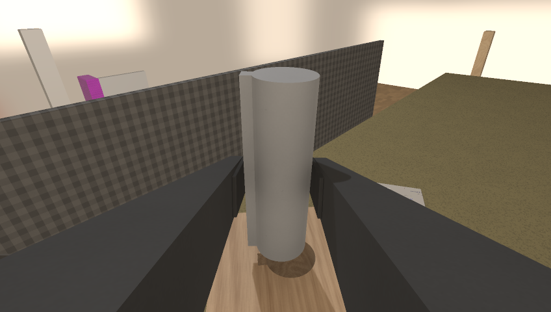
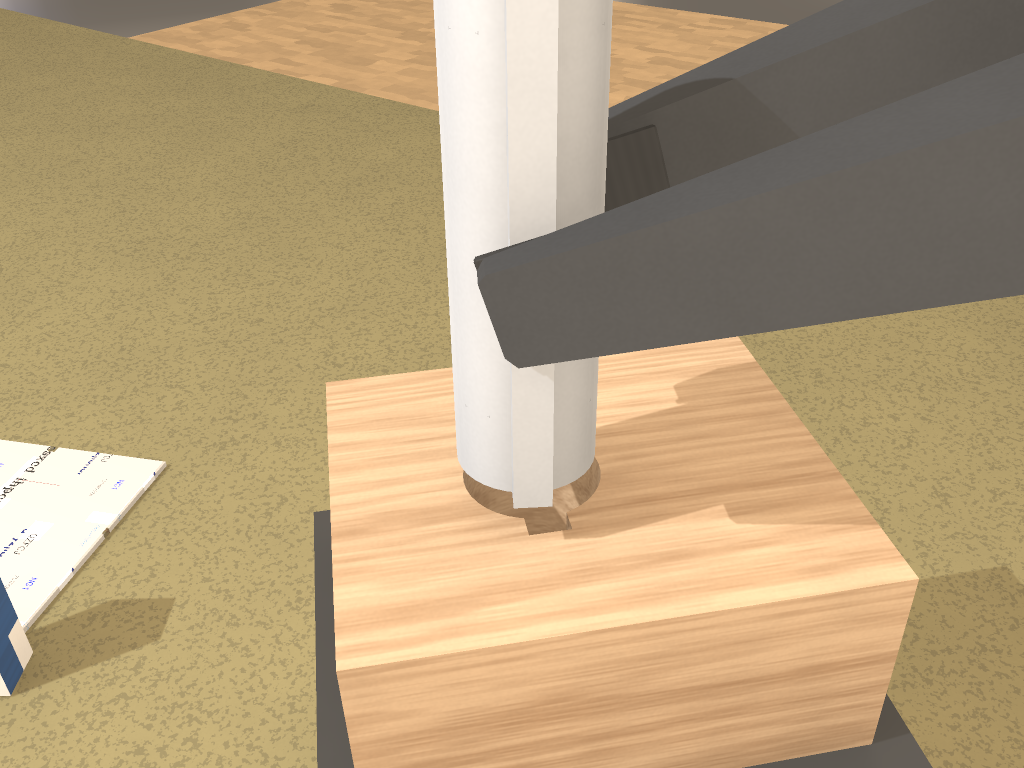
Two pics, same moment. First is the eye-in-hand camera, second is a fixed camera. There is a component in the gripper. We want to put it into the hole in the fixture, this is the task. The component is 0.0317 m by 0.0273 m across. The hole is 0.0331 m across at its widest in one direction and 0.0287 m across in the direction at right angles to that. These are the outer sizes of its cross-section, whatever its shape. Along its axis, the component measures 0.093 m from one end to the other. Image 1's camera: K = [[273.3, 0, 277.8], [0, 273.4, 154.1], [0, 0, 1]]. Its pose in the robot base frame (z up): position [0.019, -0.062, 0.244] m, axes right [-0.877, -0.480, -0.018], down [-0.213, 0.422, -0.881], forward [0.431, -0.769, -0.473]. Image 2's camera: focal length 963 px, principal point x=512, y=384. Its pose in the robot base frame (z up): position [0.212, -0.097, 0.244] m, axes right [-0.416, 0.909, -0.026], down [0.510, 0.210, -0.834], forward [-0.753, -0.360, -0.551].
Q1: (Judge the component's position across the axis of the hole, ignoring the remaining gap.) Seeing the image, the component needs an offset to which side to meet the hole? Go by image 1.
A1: The right
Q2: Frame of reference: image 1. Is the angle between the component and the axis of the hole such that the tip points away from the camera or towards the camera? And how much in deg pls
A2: away, 1°
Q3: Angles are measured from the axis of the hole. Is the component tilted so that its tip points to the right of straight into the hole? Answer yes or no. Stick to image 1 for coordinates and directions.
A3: no
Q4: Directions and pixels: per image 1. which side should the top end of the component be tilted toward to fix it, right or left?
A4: left
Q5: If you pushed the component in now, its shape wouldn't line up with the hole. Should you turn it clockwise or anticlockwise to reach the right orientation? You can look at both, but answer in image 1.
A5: Turn it anticlockwise.
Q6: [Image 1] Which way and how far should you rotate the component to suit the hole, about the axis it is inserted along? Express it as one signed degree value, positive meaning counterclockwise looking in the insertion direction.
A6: +7°
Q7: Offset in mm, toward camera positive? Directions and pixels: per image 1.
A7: -1.4 mm
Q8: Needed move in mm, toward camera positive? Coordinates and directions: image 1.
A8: 1.4 mm
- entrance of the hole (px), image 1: x=290, y=256
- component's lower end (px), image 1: x=280, y=241
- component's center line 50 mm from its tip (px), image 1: x=282, y=165
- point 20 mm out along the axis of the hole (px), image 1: x=290, y=230
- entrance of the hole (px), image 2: x=531, y=472
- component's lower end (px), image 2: x=525, y=450
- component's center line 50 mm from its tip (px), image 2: x=524, y=211
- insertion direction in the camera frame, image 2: [0.03, 0.83, 0.55]
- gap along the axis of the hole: 1.00 cm
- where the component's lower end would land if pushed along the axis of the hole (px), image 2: x=526, y=489
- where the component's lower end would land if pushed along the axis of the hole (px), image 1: x=280, y=254
